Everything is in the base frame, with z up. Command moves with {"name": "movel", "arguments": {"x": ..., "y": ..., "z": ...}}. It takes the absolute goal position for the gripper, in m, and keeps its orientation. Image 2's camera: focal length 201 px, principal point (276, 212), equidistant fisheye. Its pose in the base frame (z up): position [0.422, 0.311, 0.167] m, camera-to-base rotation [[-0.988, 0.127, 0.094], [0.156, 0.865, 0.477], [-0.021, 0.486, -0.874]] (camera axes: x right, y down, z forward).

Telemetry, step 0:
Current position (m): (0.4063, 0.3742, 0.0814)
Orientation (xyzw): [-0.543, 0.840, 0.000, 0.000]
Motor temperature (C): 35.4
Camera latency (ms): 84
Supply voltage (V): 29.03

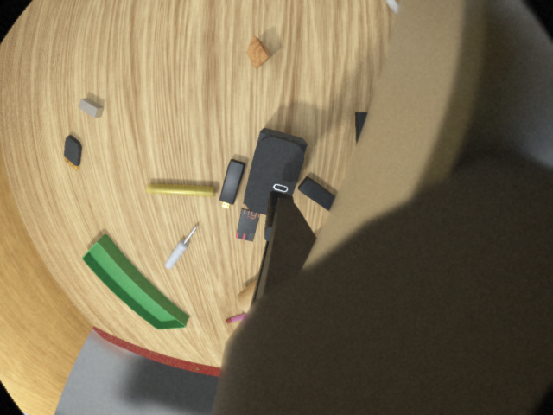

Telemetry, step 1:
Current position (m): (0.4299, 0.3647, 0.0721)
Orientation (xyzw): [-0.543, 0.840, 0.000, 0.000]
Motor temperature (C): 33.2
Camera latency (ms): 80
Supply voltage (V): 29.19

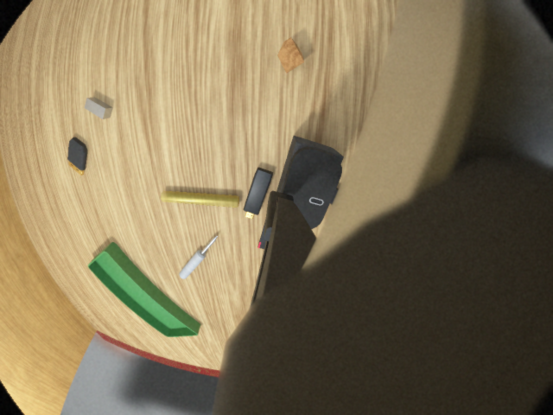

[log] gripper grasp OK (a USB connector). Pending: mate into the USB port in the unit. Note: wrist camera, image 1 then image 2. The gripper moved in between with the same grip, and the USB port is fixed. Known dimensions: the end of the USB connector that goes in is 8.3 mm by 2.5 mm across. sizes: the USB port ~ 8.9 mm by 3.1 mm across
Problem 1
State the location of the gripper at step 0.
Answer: (0.4063, 0.3742, 0.0814)
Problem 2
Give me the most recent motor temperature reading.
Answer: 33.2 C
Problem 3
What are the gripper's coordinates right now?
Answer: (0.4299, 0.3647, 0.0721)
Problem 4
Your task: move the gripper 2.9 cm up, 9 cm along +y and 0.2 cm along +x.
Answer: {"name": "movel", "arguments": {"x": 0.4319, "y": 0.4547, "z": 0.1011}}
